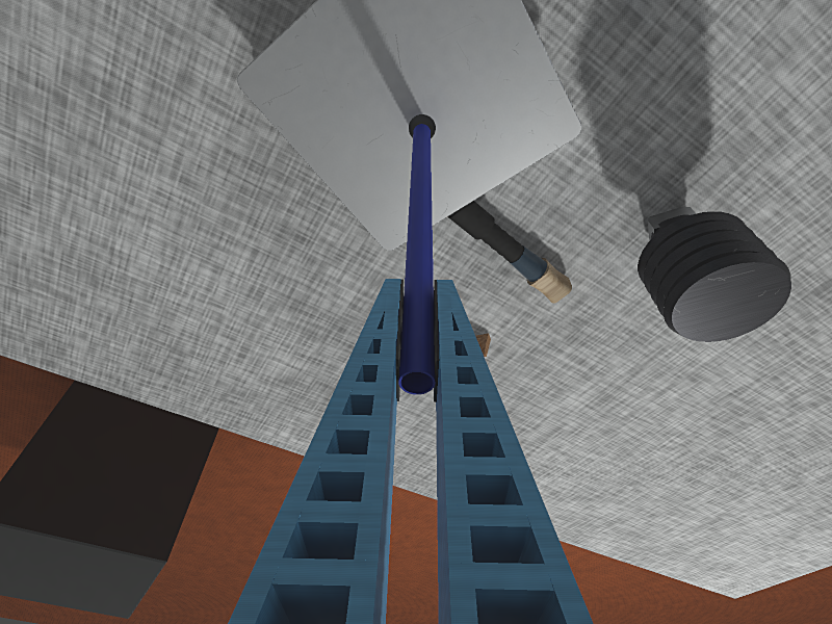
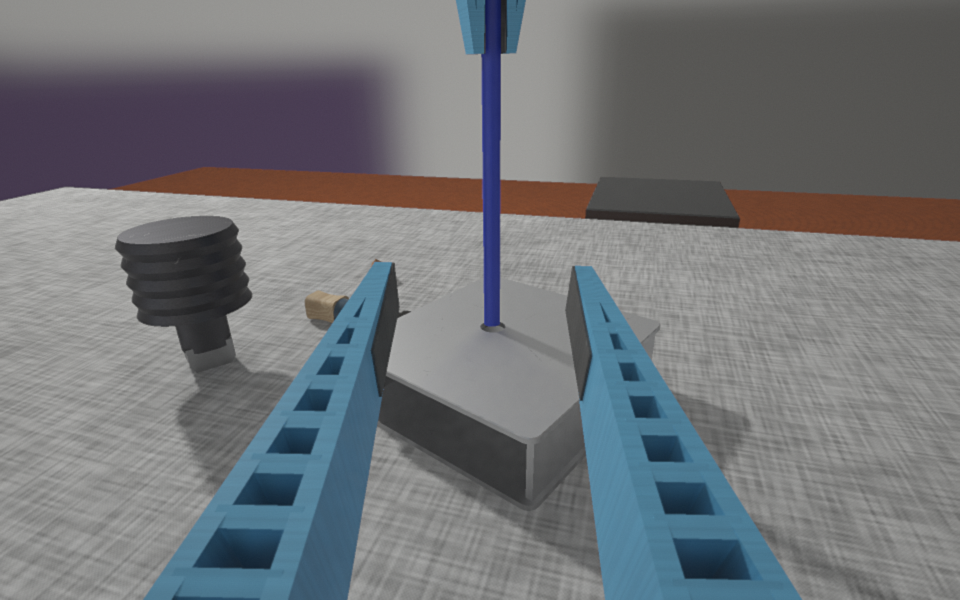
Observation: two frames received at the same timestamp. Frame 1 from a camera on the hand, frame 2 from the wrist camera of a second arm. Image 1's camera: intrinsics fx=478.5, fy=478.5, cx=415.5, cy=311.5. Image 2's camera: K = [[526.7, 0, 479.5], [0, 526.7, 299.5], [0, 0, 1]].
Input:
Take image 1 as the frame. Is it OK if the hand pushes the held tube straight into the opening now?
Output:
Yes. It's lined up and straight, so slide it straight in.
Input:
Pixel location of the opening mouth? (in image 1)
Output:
(422, 128)
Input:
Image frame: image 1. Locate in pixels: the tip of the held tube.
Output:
(421, 132)
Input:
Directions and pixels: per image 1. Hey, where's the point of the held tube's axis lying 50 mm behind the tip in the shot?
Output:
(420, 182)
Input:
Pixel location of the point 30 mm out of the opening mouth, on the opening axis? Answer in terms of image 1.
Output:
(421, 155)
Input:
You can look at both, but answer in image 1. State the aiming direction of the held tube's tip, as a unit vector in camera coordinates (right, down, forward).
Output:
[0.02, -0.65, 0.76]
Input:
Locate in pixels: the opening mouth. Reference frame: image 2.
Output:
(492, 326)
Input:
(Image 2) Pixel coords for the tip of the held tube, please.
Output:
(492, 323)
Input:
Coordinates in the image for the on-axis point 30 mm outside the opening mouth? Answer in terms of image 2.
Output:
(492, 268)
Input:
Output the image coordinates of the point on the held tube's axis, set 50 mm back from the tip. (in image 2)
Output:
(491, 222)
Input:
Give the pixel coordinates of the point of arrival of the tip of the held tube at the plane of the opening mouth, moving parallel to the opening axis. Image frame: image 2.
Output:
(492, 325)
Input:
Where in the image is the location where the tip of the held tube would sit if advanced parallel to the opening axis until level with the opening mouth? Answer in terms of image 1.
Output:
(421, 131)
